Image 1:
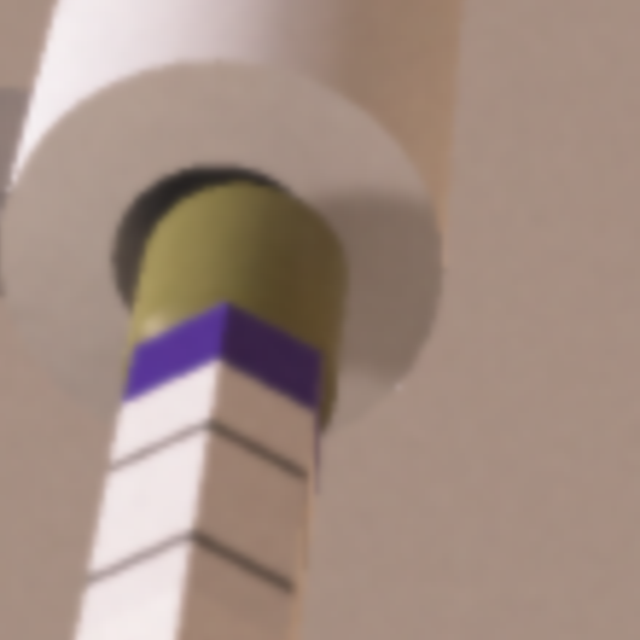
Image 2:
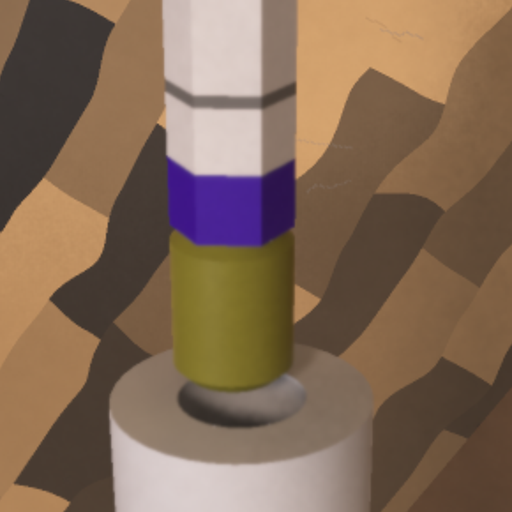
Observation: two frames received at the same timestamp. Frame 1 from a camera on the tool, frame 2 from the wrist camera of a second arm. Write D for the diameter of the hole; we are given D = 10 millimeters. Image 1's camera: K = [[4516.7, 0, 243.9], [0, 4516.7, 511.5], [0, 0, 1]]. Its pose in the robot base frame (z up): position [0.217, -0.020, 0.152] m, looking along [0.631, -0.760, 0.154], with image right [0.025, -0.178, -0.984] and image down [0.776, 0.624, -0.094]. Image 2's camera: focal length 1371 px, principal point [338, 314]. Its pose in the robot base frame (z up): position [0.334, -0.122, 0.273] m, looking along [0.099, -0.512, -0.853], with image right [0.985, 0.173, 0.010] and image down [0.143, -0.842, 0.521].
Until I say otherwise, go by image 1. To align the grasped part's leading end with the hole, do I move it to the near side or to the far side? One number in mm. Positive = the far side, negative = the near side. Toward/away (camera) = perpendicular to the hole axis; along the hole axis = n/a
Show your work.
Image 1: leading end at [247, 266], hole at [220, 263]
Image 2: leading end at [233, 370], hole at [242, 396]
Let g be the gap along the axis, d the offset away from image 1's camera, and s the offset to the right in image 1
s ≈ 1.2 mm
In image 1 it looks -0.1 mm out along the axis: 0.46 g + 0.89 d - 0.01 s = -0.1
In image 2 it looks 2.0 mm out along the axis: 0.88 g - 0.09 d + 0.47 s = 2.0
Solving: g = 1.5 mm, d = -0.9 mm
=> 0.9

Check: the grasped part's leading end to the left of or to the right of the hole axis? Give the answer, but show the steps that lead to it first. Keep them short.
Leading end at [247, 266], hole at [220, 263]
Gap along the axis ≈ 1.6 mm
Pushed straight in, it lands at [249, 250]
Its miss has a component of 26.9 px right
Scale that way ≈ 22.0 px/mm
Offset = 26.9 / 22.0 = 1.2 mm
=> Right

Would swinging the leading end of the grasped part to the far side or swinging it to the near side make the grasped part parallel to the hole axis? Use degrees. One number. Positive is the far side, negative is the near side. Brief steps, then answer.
If it were straight, the grasped part would be seen about 27° from end-on
It's seen about 28° from end-on
Its rear end leans 28 - 27 = 1° to the far side, so its leading end points to the near side
=> 1
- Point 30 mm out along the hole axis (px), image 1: [164, 607]
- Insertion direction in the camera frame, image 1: [0.07, -0.50, 0.86]
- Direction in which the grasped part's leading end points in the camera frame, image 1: [0.07, -0.51, 0.86]
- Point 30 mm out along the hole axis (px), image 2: [236, 7]
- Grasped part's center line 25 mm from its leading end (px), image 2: [230, 52]
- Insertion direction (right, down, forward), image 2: [-0.02, 0.91, 0.42]
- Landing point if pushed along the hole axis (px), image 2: [234, 387]

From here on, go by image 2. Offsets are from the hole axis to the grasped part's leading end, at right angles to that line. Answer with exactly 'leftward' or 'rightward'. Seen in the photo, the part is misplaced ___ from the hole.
leftward
